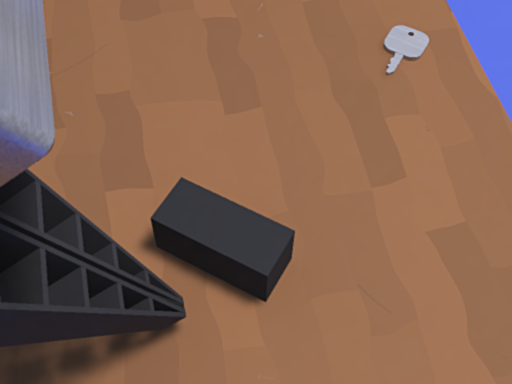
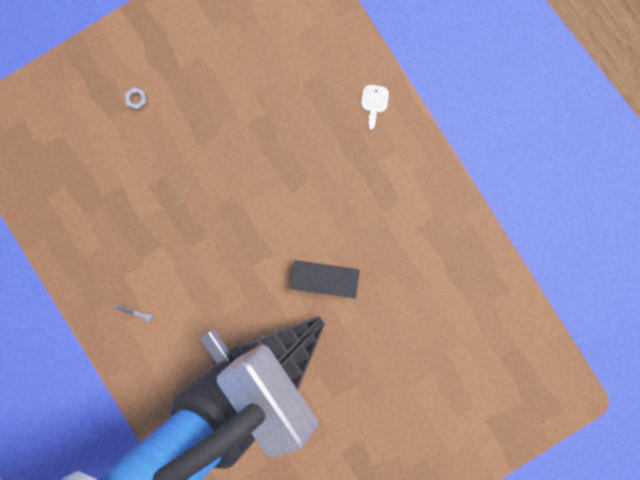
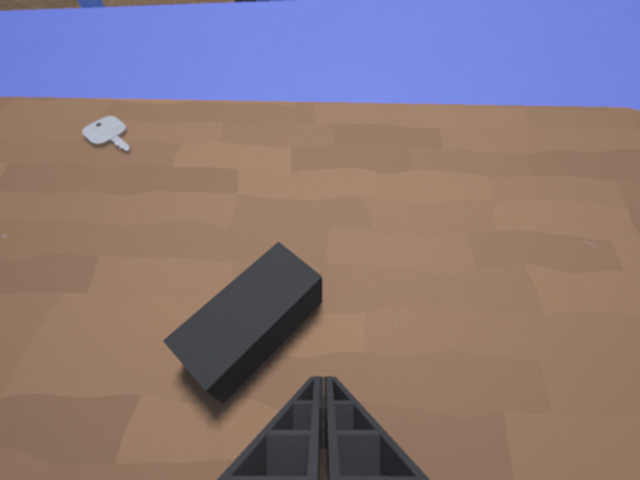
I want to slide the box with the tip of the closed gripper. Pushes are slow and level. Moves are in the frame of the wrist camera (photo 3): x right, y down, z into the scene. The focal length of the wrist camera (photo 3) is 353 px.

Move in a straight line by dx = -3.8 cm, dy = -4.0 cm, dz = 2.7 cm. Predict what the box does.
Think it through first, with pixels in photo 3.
The push goes from (323, 393) to (246, 287).
In photo 3, it goes mostly up.
The center of mass is at (252, 319).
The push's line passes right of the center of mass.
Pushing up, right of the center of mass, turns it counterclockwise.
Answer: It slides, and turns counterclockwise by about 30° (seen from above).

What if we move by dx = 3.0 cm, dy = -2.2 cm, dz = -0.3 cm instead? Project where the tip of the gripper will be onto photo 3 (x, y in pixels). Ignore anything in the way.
(397, 340)

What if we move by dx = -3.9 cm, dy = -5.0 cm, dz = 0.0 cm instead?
(229, 272)

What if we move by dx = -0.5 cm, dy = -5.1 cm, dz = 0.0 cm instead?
(310, 270)

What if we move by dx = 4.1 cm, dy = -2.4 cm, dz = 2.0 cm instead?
(410, 324)
